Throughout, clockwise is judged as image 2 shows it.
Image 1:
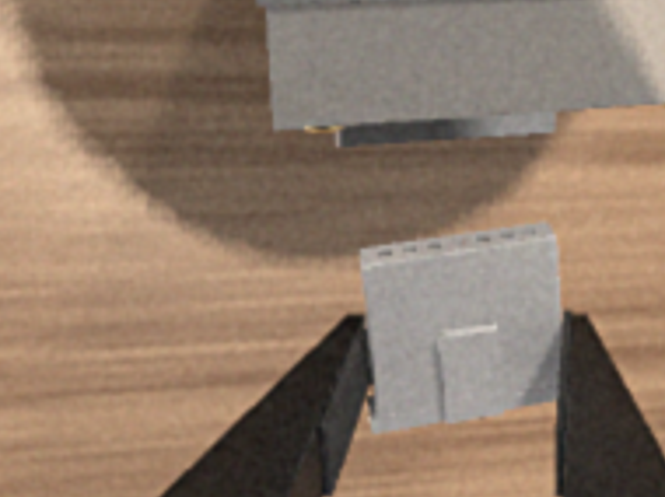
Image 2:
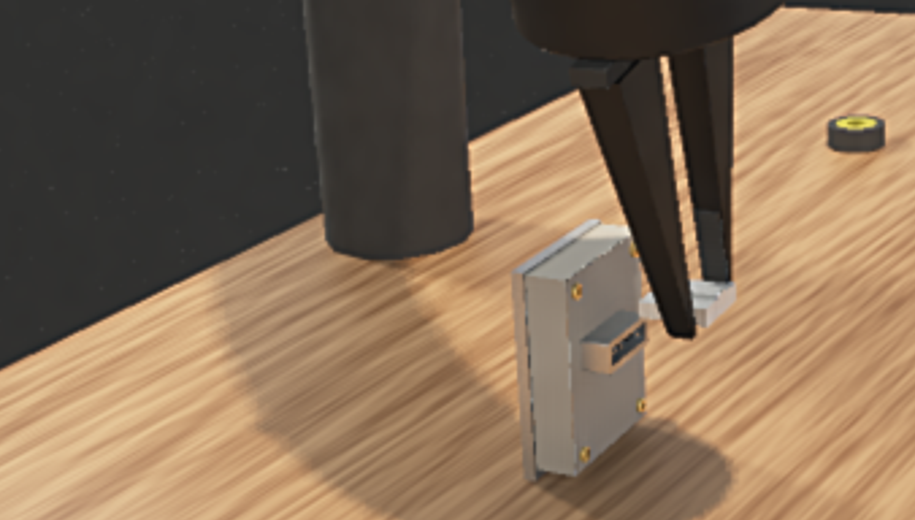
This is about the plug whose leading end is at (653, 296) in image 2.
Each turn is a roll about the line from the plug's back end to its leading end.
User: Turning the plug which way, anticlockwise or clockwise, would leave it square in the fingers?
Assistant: Anticlockwise
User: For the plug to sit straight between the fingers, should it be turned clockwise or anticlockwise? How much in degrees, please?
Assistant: Anticlockwise, 14.3°
